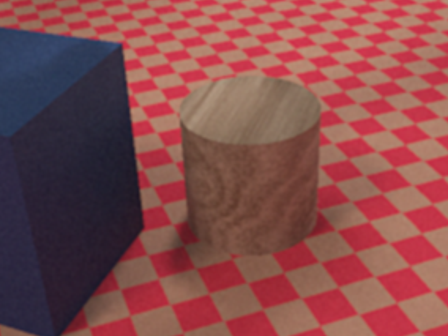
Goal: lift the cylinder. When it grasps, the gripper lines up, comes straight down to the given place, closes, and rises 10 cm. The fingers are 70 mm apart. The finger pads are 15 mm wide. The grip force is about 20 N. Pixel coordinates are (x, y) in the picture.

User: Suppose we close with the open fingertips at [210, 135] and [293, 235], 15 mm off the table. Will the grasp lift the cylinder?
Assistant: Yes
